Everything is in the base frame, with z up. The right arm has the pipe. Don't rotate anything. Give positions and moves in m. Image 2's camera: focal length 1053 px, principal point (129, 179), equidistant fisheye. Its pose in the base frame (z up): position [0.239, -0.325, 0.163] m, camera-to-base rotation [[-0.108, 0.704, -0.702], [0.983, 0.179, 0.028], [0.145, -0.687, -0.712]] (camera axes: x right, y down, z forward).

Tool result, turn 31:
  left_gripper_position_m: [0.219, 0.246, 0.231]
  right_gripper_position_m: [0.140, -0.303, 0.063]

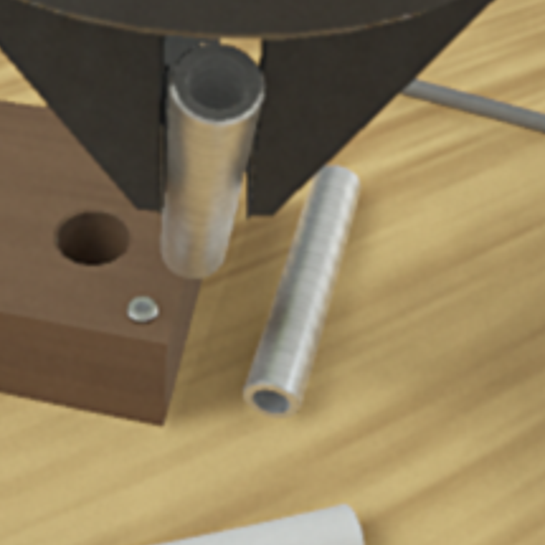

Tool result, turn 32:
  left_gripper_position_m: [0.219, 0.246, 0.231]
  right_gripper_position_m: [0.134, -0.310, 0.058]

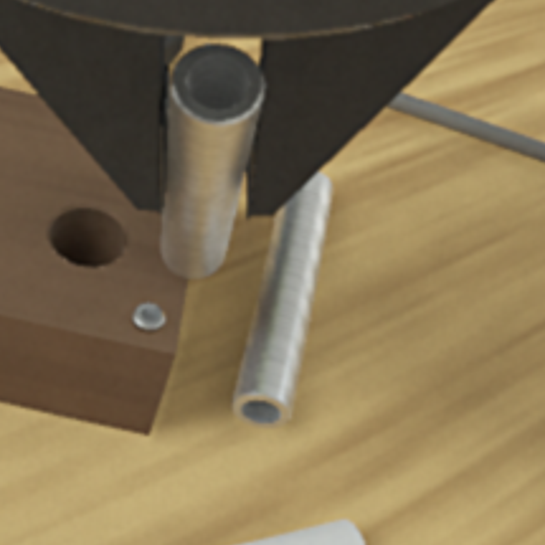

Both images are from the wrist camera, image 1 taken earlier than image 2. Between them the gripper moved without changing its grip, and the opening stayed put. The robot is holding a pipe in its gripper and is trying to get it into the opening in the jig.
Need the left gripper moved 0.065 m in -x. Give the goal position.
[0.154, 0.246, 0.231]
